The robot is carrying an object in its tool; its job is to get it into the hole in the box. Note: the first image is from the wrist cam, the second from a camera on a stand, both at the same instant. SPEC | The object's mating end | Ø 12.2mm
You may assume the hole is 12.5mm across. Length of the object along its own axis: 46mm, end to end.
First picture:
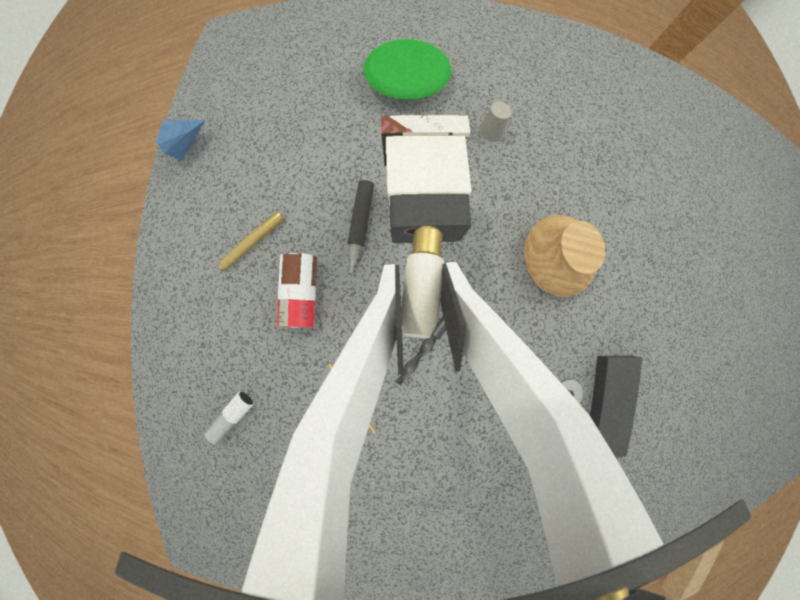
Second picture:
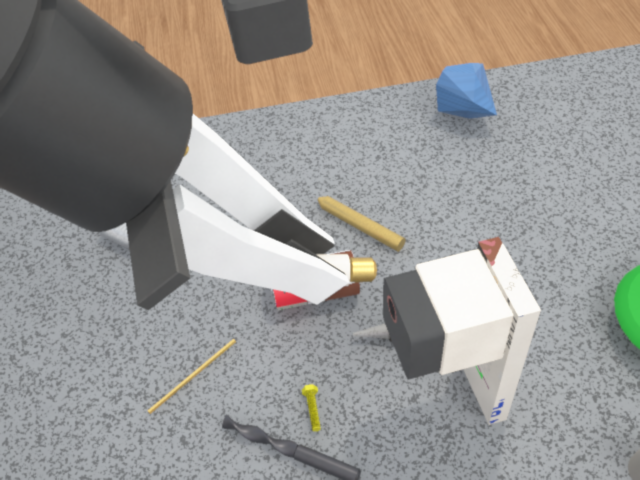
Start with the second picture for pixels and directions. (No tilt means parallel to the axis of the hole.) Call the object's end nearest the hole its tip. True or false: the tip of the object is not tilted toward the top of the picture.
True
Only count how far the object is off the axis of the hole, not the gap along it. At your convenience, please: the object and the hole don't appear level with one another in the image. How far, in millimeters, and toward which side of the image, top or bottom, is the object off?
Toward the top, 22 mm
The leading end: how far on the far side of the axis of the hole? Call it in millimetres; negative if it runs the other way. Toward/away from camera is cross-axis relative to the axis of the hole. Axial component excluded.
-37
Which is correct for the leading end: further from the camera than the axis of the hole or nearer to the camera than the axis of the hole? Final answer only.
Nearer
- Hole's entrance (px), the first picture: (417, 231)
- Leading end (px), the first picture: (428, 230)
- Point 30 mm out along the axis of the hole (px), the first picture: (419, 283)
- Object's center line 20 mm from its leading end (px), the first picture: (424, 273)
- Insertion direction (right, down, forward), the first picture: [-0.04, -1.00, 0.05]
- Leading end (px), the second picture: (374, 269)
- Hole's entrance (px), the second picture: (392, 309)
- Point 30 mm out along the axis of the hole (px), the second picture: (339, 322)
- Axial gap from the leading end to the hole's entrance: 11 mm
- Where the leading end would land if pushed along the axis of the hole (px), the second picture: (395, 264)
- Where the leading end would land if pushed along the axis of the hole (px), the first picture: (427, 207)
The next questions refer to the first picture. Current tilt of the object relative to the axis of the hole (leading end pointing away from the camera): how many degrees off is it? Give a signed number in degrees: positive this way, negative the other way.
+10
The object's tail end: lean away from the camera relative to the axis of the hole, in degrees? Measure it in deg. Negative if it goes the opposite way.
-10
